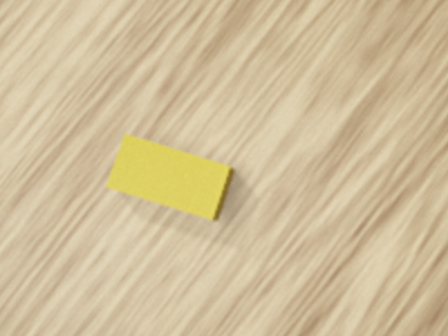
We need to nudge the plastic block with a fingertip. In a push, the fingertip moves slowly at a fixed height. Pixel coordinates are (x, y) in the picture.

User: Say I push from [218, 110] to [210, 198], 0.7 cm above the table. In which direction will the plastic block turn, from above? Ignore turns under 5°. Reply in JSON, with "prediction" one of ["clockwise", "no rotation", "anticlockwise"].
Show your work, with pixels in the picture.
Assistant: In the picture, it goes mostly down.
The center of mass is at [172, 178].
The push's line passes right of the center of mass.
Pushing down, right of the center of mass, turns it clockwise.
Answer: {"prediction": "clockwise"}
